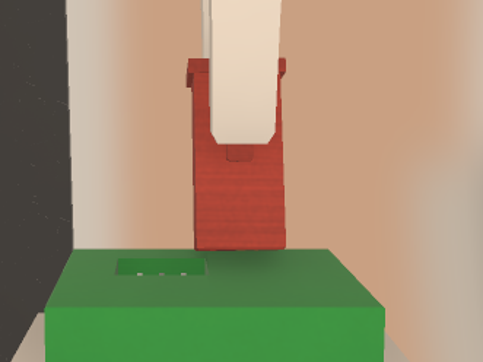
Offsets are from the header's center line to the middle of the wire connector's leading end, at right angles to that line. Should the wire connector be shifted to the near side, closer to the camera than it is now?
Yes
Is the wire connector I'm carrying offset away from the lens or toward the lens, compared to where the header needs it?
It's offset away from the lens.
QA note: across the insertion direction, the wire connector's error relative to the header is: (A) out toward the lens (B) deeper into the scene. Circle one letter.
B
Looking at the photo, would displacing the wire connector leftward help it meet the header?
Yes
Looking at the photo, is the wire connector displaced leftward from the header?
No
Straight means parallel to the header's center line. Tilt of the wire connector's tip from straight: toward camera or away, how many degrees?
Toward, 15°
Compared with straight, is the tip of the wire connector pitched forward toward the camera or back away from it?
The tip is pitched forward toward the camera.
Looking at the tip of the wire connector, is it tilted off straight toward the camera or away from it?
Toward
